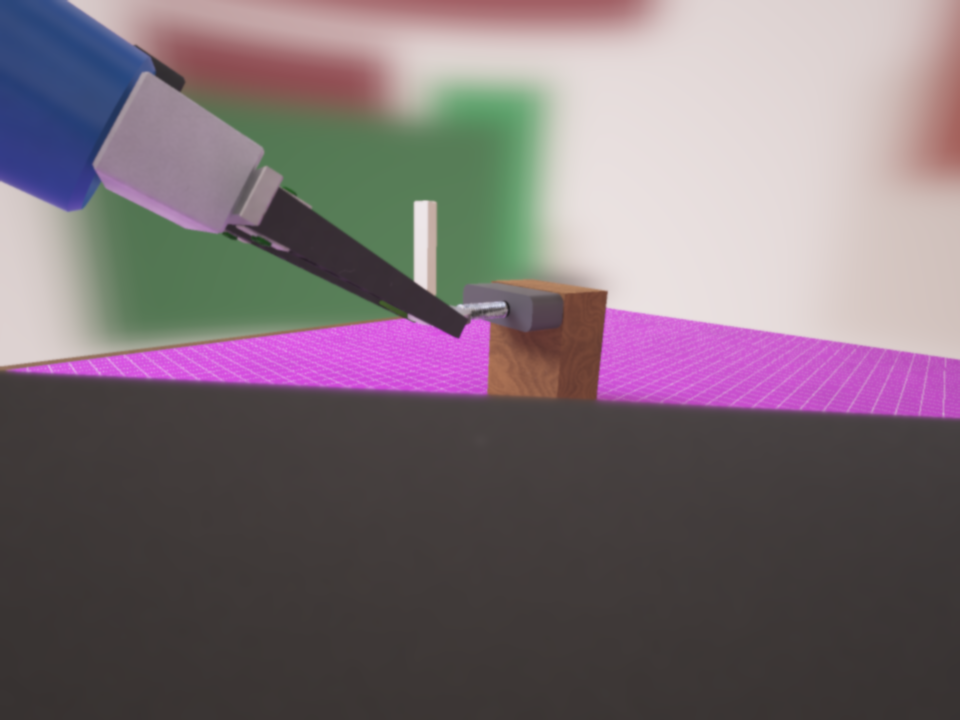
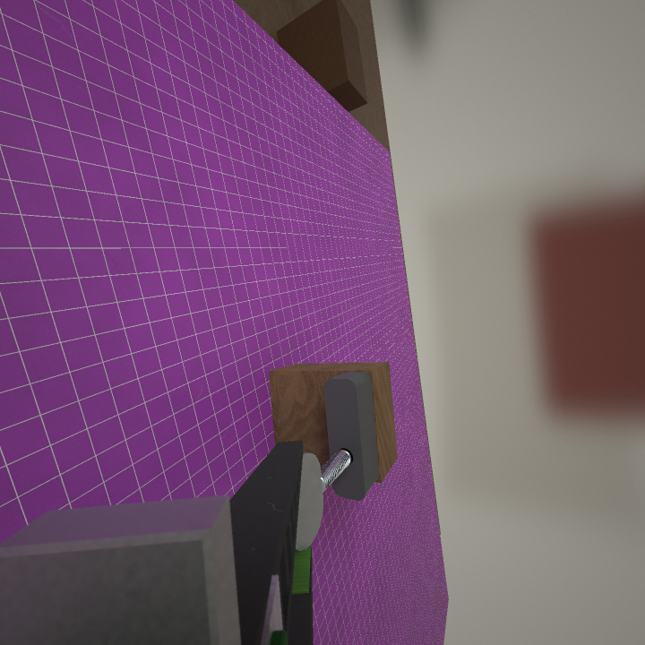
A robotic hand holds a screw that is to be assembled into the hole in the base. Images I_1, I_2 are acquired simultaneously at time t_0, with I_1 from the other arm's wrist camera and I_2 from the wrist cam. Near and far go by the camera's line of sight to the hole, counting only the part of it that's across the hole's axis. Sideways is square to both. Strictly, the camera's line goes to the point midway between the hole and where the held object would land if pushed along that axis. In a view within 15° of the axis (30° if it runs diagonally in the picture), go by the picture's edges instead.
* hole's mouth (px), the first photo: (504, 309)
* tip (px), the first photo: (503, 309)
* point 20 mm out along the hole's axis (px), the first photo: (478, 311)
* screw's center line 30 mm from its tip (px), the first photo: (462, 312)
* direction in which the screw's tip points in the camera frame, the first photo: [0.81, -0.12, 0.57]
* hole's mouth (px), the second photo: (345, 456)
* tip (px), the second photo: (343, 457)
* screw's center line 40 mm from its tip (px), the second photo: (308, 491)
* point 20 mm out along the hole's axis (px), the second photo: (329, 471)
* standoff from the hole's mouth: 2 mm
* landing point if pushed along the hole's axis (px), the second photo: (345, 456)
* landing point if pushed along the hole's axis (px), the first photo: (505, 309)

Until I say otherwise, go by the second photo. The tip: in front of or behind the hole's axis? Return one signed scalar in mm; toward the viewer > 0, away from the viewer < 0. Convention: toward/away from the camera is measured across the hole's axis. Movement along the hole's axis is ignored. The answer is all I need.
0
